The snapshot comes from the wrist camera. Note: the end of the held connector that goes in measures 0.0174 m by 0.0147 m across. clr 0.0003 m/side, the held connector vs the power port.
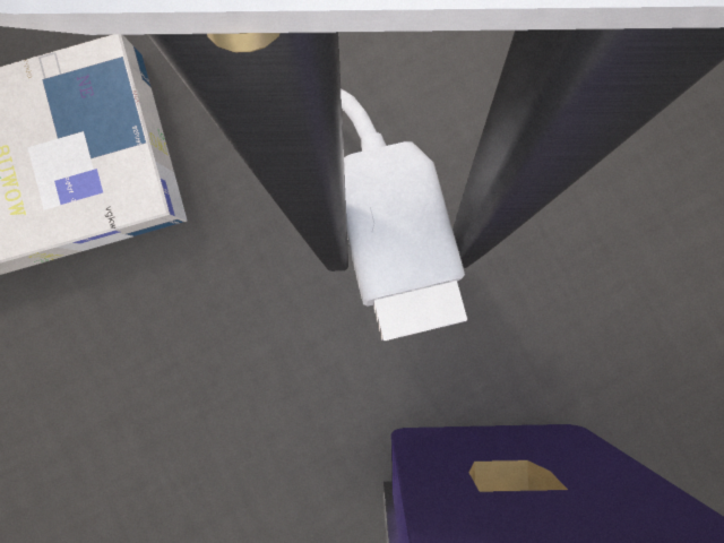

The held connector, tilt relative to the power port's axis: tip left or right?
right
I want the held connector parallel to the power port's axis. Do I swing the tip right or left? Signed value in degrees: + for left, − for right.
13
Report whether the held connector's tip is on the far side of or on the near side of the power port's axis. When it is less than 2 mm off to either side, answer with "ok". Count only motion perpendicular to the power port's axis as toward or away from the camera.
near side
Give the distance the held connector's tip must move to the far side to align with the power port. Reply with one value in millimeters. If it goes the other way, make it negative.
6.5
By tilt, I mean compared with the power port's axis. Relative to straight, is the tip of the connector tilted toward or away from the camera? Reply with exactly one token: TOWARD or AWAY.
TOWARD
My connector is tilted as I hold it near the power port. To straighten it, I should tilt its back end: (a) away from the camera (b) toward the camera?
b
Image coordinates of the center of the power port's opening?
[511, 474]
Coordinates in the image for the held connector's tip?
[421, 331]
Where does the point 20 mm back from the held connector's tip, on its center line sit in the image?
[398, 243]
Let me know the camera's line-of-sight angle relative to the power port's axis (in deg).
68
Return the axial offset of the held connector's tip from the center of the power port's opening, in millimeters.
32.1
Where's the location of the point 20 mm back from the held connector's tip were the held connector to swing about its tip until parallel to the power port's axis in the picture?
[418, 239]
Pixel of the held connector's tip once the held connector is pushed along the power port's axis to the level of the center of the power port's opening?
[425, 481]
